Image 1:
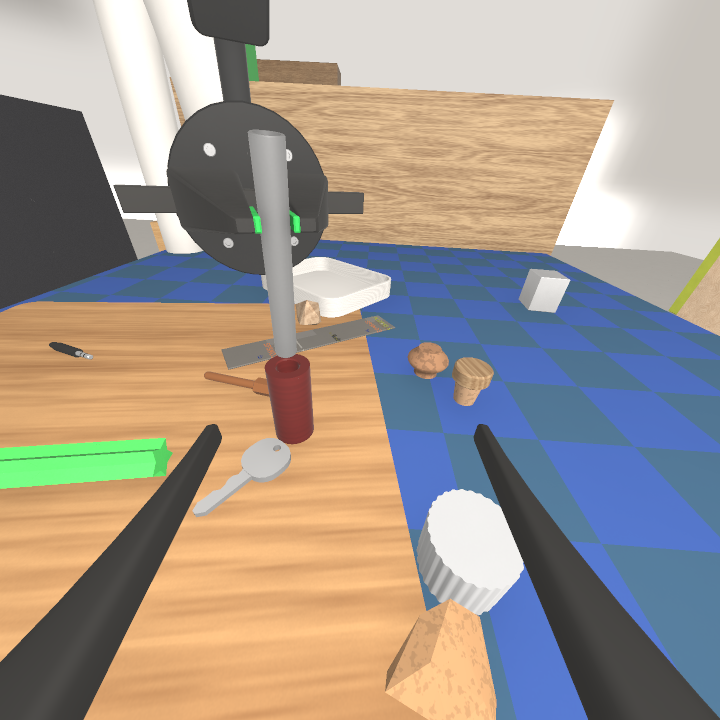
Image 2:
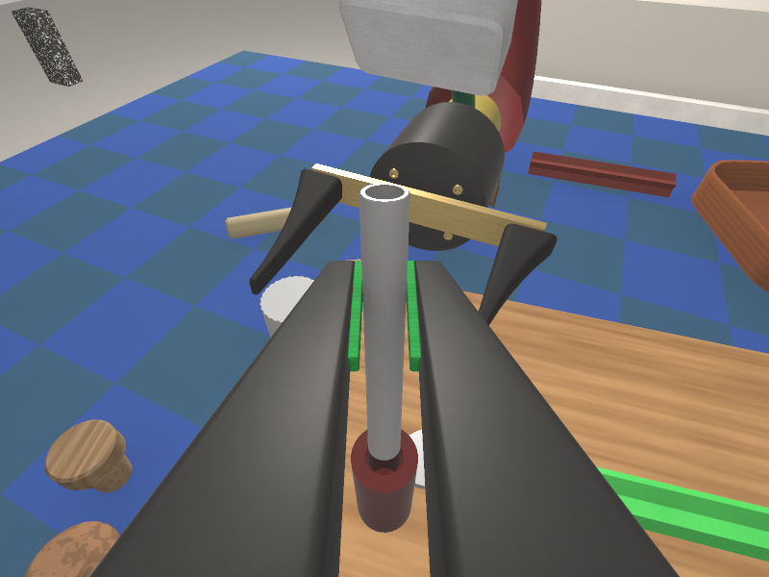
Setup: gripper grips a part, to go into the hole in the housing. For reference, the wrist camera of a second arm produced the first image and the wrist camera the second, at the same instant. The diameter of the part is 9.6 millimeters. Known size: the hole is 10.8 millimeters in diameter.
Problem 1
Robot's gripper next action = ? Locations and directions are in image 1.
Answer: Tilt the part's rear end 11° farther from the camera, pivoting on its tip. Then push it straight in.
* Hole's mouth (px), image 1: (287, 365)
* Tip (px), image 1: (286, 350)
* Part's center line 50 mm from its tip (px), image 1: (276, 241)
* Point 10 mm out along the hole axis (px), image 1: (285, 347)
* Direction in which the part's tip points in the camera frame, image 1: [-0.12, 0.71, 0.69]
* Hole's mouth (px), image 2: (384, 456)
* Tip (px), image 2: (384, 445)
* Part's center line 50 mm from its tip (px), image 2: (384, 313)
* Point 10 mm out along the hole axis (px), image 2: (384, 443)
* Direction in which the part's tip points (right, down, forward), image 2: [0.00, 0.82, 0.57]
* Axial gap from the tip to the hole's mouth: 8.2 mm
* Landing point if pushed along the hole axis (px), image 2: (384, 456)
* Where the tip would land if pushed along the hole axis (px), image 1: (287, 365)

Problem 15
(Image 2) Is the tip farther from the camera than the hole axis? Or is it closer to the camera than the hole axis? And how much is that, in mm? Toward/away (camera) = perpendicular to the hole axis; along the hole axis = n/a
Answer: Farther, 0.1 mm

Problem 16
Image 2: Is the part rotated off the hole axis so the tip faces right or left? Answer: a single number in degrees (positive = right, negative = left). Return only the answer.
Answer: 0
